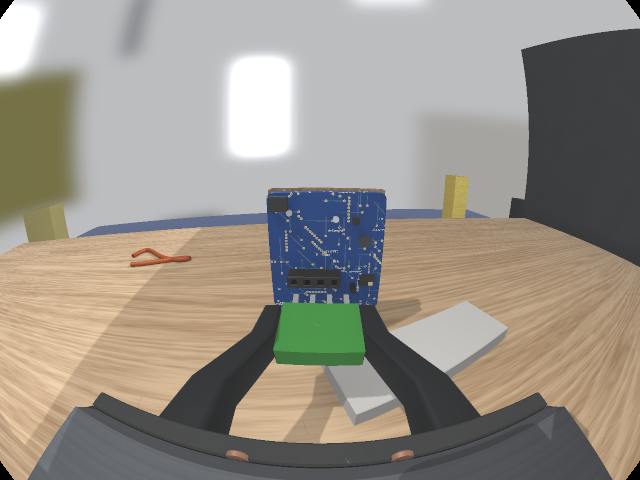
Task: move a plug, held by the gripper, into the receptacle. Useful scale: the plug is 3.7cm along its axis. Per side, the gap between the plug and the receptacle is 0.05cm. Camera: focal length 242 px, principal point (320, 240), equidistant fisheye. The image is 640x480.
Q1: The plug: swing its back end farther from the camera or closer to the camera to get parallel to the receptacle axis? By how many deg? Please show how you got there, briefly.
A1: If it were straight, the plug would be seen about 32° from end-on
It's seen about 39° from end-on
Its back end leans 39 - 32 = 7° farther from the camera, so its leading end points closer to the camera
Answer: Closer, 7°

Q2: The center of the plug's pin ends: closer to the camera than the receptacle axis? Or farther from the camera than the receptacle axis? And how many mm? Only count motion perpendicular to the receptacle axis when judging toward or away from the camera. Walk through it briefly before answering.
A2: Leading end at (321, 296), receptacle at (313, 282)
Gap along the axis ≈ 24.4 mm
Pushed straight in, it lands at (322, 273)
Its miss has a component of 9.5 px closer to the camera
Scale that way ≈ 1.53 px/mm
Offset = 9.5 / 1.53 = 6.2 mm
Answer: Closer, 6.2 mm

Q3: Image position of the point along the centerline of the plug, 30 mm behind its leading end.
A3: (319, 344)

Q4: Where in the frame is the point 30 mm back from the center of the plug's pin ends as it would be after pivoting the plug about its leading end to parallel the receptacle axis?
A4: (319, 337)

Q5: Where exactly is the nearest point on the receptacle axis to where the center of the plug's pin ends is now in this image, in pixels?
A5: (311, 306)
